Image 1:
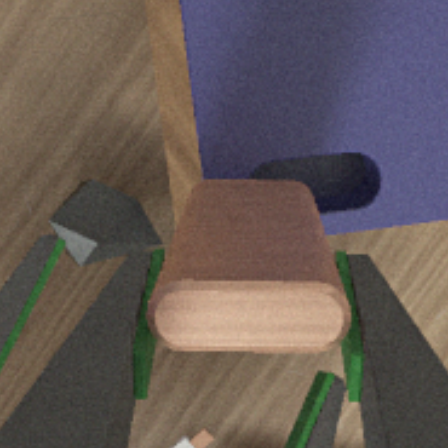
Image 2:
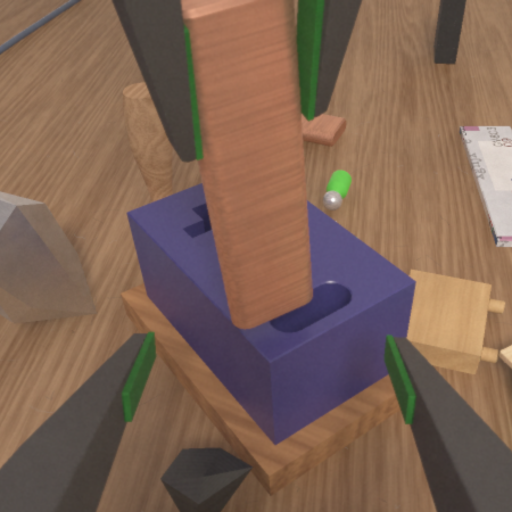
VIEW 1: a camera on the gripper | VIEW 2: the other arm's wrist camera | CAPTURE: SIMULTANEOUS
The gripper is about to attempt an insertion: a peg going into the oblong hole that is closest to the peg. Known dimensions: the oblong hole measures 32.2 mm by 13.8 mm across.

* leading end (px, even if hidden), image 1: x=251, y=201
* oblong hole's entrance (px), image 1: x=314, y=185
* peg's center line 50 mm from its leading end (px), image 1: x=250, y=247
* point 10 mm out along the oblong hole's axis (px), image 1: x=320, y=192
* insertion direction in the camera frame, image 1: [-0.11, -0.20, 0.97]
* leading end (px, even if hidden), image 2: x=273, y=308
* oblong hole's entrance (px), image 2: x=311, y=305
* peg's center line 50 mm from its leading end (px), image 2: x=255, y=178
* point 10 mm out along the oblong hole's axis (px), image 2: x=311, y=284
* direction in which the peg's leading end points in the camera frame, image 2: [0.06, 0.67, 0.74]
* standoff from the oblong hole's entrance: 8 mm
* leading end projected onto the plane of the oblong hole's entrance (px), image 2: x=274, y=326
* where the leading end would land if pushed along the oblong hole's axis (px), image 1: x=248, y=195
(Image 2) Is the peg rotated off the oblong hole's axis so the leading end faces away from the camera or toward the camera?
away
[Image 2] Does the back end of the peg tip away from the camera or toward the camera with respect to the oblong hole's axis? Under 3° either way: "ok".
ok
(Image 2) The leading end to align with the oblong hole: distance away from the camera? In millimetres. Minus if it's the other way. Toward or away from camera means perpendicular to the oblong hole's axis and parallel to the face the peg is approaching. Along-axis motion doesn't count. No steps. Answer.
+10
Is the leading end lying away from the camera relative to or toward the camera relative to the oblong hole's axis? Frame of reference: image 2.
toward
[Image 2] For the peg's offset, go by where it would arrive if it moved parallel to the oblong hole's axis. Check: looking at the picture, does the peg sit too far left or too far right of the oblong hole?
Too far left
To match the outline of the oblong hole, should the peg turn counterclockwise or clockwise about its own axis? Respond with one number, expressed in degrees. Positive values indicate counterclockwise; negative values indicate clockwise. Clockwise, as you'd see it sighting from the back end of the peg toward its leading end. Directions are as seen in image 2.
+8
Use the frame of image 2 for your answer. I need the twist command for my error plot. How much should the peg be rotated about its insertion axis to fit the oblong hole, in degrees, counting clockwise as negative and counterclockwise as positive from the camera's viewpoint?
8°
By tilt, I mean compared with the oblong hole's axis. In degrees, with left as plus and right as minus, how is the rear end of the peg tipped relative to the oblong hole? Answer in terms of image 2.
+3°
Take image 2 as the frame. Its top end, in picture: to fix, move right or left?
right
